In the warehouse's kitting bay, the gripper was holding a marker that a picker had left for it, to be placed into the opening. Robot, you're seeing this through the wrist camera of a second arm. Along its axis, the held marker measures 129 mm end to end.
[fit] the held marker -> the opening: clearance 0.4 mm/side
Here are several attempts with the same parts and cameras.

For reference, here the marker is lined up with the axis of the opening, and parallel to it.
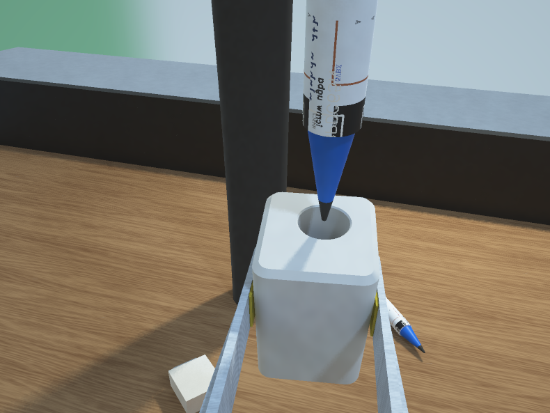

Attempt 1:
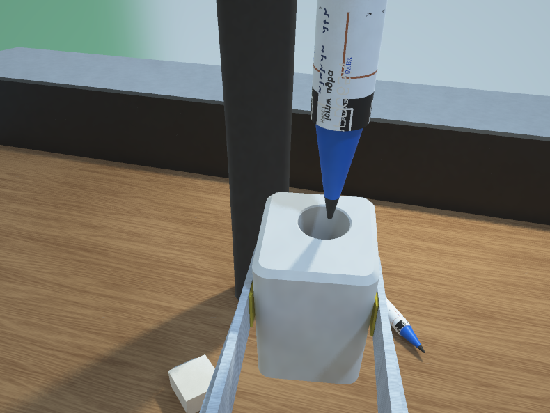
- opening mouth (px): (323, 221)
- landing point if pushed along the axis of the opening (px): (329, 221)

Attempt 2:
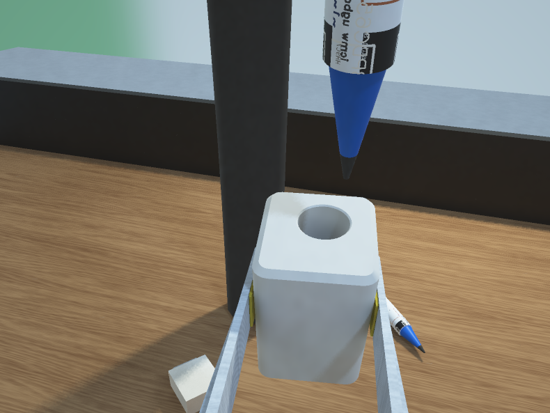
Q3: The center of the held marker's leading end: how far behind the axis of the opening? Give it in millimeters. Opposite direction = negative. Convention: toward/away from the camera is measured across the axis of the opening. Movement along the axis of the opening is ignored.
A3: -7
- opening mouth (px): (323, 221)
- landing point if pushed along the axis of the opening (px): (339, 235)

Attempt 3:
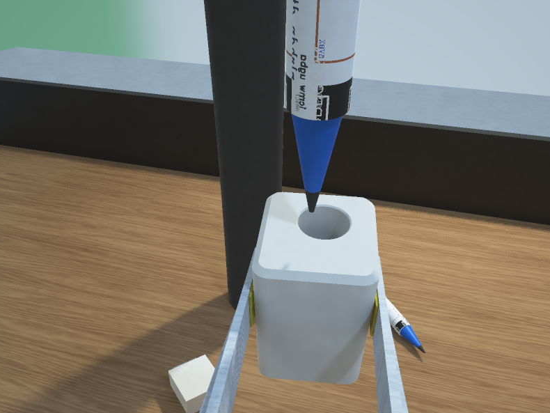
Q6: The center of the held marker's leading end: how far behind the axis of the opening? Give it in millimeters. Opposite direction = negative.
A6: -5
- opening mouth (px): (323, 221)
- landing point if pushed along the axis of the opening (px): (310, 230)

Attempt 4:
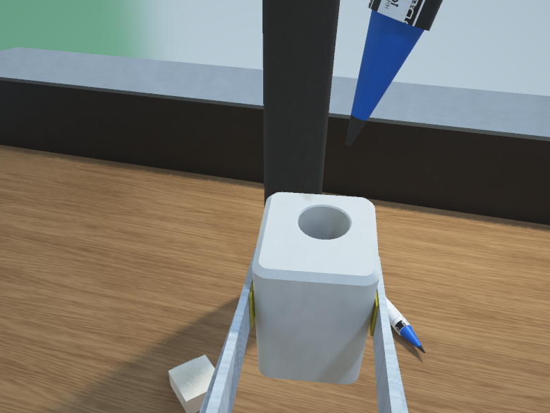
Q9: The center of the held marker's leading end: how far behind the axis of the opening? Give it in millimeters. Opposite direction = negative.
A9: 1
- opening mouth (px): (323, 221)
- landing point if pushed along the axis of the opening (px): (339, 219)

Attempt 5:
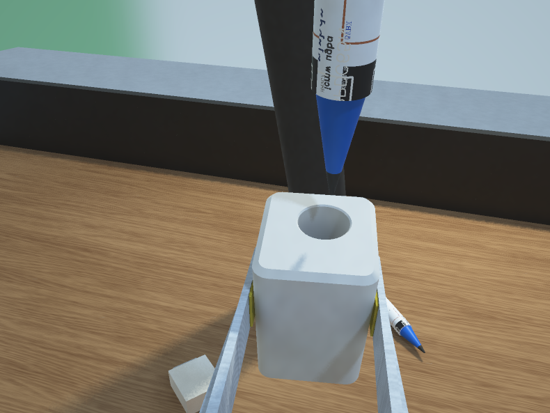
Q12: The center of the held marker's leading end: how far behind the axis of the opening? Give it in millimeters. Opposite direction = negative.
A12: 3
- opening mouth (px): (323, 221)
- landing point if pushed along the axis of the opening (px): (329, 215)

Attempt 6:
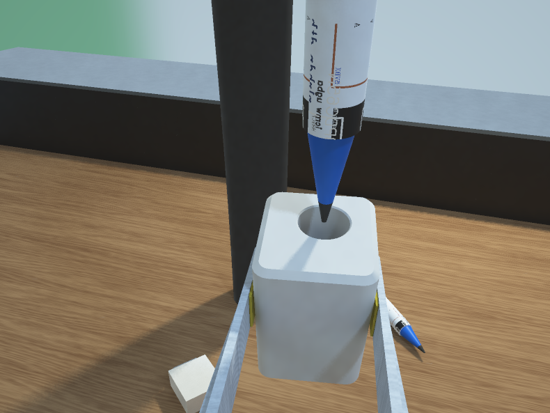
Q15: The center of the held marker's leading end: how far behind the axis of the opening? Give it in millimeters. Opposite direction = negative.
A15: 0
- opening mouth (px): (323, 221)
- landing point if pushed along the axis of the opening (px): (324, 221)

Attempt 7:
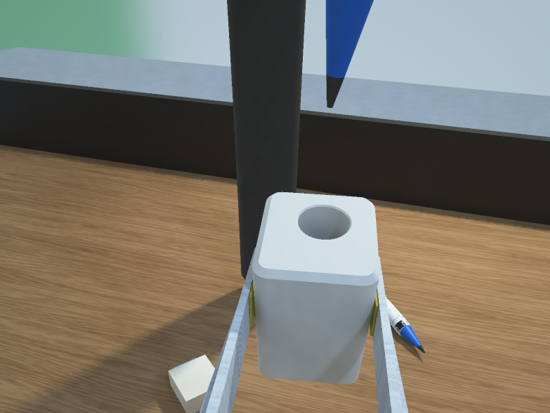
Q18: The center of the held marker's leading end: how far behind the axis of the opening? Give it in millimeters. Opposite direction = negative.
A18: 1
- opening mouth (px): (323, 221)
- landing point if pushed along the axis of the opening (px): (321, 218)
